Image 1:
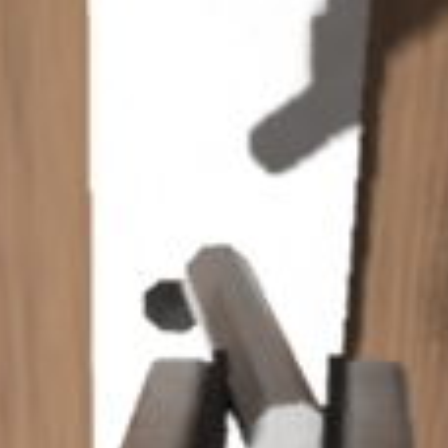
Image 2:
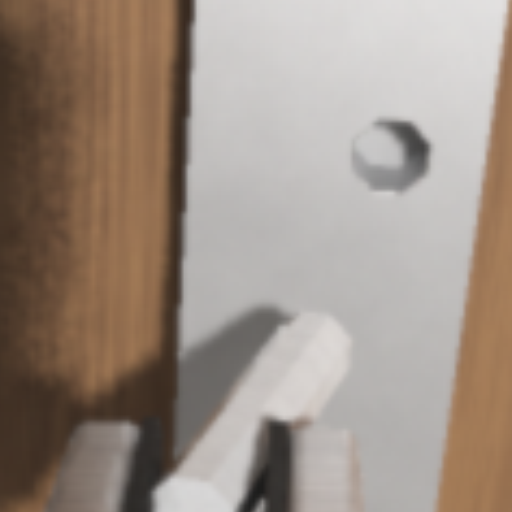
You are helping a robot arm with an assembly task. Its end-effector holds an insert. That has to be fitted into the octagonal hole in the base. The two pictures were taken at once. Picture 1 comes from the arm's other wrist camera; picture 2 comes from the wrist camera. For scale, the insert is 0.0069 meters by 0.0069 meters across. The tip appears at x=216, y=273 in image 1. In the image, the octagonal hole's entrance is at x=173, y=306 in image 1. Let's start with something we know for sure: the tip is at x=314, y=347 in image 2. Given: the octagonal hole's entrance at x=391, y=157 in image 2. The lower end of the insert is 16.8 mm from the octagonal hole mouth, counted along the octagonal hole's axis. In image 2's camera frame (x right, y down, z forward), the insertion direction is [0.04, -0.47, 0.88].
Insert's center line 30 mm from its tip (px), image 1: x=283, y=429
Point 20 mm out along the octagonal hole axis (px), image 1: x=148, y=393
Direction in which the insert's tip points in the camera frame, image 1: [-0.25, -0.47, 0.84]
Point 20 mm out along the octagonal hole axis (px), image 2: x=399, y=235
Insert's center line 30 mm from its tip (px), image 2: x=199, y=507
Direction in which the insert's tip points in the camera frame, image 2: [0.32, -0.43, 0.84]
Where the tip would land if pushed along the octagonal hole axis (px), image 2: x=315, y=274
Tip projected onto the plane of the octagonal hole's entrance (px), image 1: x=231, y=208
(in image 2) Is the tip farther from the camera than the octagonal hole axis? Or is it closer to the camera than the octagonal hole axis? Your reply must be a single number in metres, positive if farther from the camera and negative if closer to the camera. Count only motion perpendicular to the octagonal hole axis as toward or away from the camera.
0.0121
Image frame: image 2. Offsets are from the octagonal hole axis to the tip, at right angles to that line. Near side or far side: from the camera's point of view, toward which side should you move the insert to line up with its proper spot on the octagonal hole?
Near side
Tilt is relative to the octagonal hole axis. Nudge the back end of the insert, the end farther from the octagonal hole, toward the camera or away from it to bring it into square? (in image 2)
Away from it
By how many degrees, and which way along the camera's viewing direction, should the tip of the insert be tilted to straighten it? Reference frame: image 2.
2.1° toward the camera
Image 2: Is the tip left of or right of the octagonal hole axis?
Left
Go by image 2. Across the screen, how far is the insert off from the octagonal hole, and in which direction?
8.0 mm to the left
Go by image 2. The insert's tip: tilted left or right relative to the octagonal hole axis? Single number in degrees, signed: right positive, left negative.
16.5
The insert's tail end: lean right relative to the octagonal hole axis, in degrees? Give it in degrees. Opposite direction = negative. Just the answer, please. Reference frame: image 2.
-16.5
